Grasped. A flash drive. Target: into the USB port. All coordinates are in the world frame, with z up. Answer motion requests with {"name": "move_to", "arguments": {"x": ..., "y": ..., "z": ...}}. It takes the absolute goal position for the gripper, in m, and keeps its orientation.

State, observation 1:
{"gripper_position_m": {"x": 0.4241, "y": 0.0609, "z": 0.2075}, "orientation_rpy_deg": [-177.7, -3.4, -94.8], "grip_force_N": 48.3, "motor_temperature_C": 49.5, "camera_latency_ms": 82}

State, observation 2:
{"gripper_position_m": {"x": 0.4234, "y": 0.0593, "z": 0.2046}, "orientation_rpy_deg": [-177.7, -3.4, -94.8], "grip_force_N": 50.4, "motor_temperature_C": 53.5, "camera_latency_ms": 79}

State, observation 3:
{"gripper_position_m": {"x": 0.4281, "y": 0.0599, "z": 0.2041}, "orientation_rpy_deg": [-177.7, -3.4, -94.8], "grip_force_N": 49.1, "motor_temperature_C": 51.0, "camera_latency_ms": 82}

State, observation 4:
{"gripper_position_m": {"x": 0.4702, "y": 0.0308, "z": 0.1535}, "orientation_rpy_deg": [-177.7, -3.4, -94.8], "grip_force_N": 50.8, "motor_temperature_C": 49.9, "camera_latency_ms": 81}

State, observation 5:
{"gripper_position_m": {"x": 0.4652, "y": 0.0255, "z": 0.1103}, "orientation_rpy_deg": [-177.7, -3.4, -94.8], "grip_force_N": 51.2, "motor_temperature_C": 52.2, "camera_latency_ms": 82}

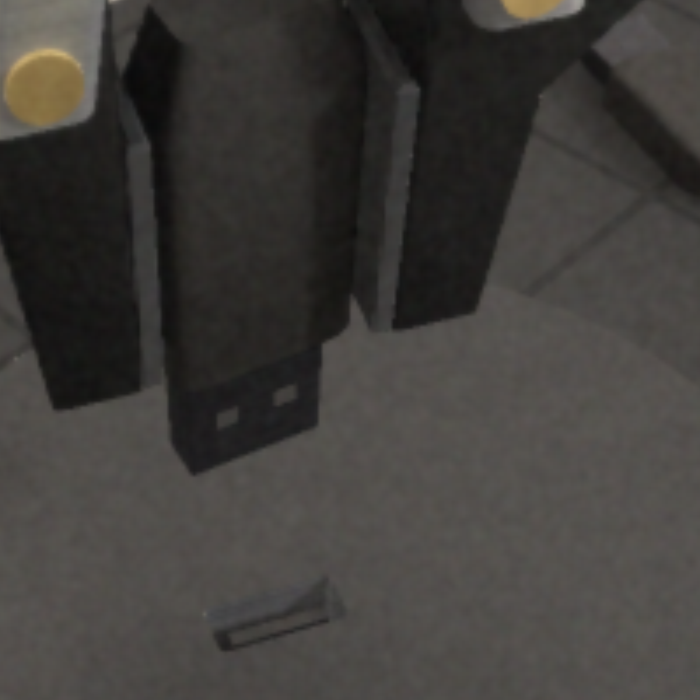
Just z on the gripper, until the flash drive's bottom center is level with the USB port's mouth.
{"name": "move_to", "arguments": {"x": 0.4652, "y": 0.0255, "z": 0.0924}}
